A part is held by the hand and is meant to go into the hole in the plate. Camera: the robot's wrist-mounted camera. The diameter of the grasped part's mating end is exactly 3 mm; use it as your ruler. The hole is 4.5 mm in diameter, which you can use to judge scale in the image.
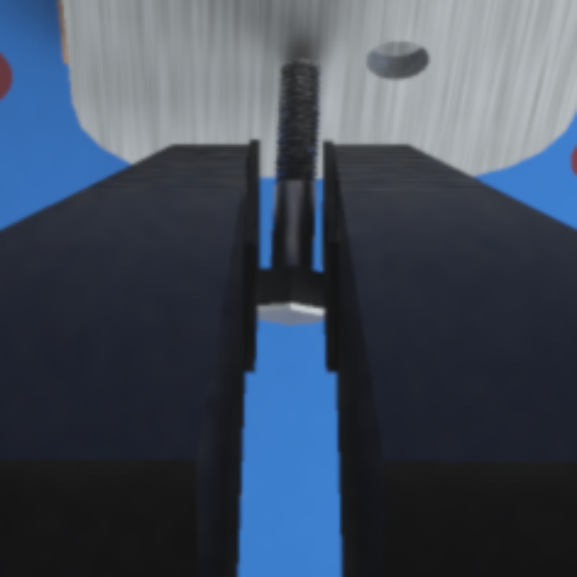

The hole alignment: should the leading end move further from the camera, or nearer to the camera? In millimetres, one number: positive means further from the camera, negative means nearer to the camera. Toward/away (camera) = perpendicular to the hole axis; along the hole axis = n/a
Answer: 0.5
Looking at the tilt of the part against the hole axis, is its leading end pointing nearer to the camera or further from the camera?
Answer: Nearer
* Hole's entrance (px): [397, 60]
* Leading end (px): [301, 66]
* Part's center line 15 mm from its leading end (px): [291, 277]
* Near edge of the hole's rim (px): [397, 41]
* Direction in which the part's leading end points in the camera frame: [0.05, -0.90, 0.43]
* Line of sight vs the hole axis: 53 degrees
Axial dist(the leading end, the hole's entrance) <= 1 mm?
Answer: Yes
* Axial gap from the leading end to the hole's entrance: 0.5 mm
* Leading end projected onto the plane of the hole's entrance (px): [301, 60]
